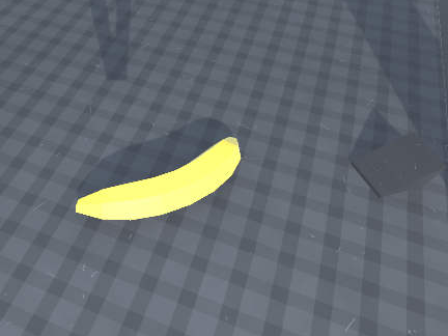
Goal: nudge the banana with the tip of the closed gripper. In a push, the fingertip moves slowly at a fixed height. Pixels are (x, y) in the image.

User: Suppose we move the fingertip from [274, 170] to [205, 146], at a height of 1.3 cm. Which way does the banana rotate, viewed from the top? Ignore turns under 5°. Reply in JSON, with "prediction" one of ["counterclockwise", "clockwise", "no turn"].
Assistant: {"prediction": "counterclockwise"}
